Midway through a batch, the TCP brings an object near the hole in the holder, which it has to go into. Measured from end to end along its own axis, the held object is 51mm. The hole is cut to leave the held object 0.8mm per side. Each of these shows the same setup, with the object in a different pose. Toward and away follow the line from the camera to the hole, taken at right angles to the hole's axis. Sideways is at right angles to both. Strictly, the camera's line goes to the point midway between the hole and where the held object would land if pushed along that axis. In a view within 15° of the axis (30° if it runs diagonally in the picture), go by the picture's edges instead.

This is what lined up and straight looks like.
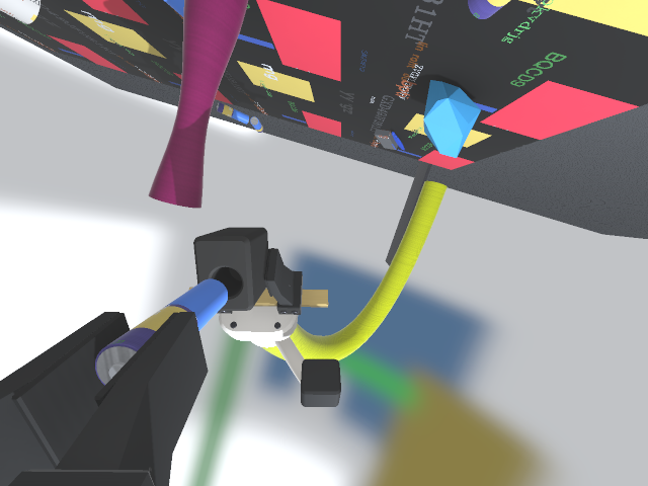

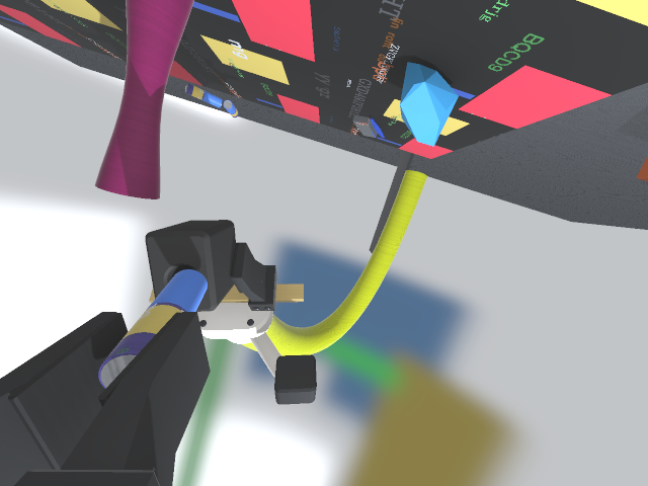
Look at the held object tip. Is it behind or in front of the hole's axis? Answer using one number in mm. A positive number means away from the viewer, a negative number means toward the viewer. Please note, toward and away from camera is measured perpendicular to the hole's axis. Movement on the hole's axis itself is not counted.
-5.2
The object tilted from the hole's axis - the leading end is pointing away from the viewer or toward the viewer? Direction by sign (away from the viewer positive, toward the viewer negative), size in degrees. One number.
3

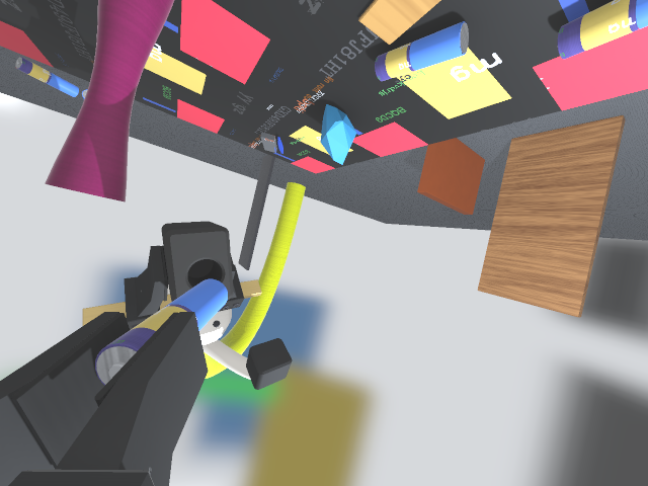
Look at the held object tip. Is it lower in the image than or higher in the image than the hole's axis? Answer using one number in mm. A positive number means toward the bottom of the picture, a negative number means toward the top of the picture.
4.5
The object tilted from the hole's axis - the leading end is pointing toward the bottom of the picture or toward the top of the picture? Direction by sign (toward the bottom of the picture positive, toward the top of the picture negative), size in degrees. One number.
0

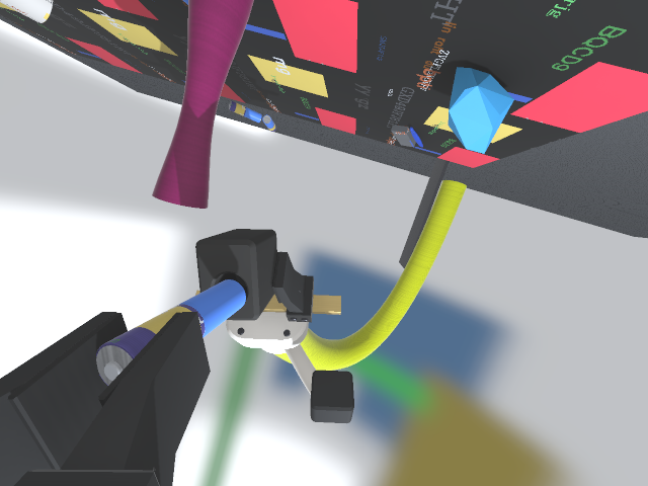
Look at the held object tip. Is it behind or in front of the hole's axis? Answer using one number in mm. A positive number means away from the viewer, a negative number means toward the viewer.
-2.3
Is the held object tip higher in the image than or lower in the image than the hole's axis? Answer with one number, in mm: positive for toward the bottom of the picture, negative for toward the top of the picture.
2.2
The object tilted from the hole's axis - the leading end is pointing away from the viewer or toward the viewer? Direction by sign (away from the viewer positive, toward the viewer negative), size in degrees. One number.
-7

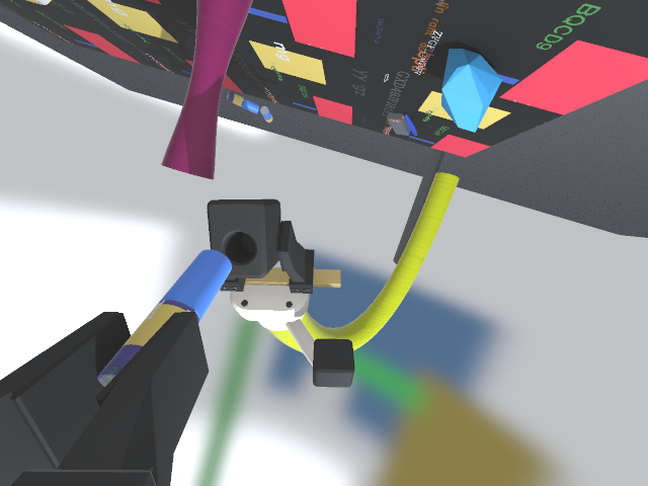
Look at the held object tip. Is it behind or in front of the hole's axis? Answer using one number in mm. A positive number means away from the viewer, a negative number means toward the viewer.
3.5
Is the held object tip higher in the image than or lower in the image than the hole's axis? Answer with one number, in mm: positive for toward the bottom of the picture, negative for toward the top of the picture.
0.6
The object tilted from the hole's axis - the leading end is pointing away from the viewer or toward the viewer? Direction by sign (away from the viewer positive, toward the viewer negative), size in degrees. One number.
-17

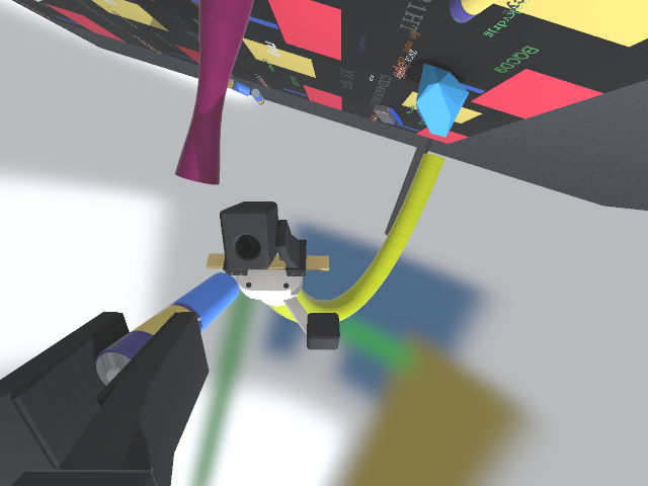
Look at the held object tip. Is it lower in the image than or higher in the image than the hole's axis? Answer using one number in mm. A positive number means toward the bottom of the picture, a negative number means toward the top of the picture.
2.9
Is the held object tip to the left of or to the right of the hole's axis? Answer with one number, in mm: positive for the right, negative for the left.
4.6
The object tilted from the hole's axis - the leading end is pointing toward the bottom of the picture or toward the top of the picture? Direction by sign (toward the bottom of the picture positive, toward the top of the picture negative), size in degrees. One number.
1

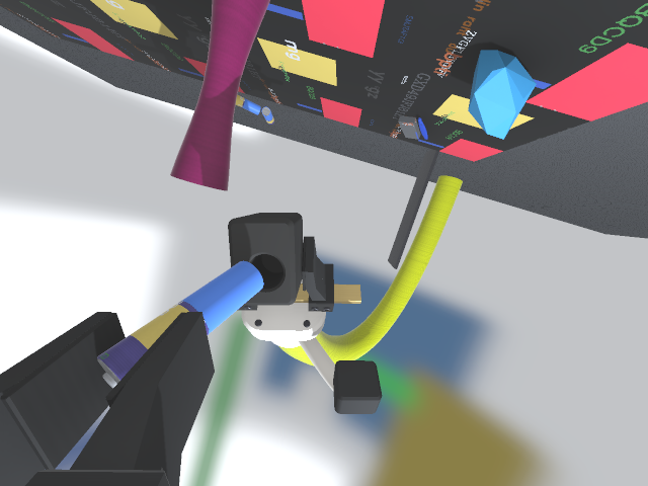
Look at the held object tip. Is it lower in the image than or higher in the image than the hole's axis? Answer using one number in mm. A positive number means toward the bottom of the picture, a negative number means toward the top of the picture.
-0.5
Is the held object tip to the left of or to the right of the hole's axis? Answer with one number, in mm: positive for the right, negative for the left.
-4.4
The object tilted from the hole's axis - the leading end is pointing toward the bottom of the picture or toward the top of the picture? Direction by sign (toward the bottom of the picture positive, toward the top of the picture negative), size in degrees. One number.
-17

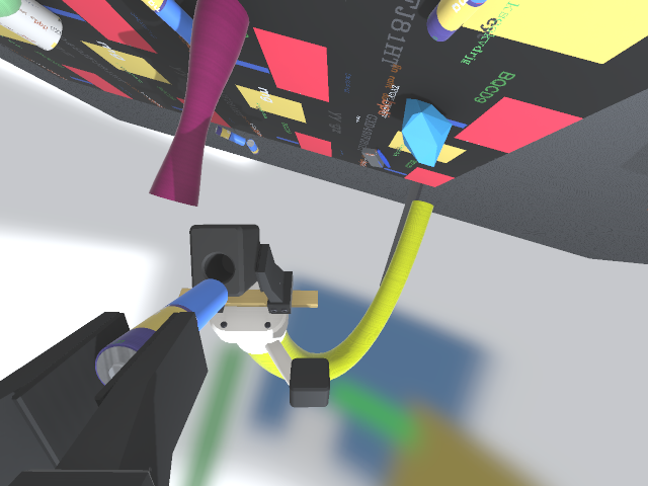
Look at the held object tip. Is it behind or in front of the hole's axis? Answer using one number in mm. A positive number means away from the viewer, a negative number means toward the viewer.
-2.2
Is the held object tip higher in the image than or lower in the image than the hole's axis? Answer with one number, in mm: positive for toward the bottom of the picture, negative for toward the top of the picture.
9.6
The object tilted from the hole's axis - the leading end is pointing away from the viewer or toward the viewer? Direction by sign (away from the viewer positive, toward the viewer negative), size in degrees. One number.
-4
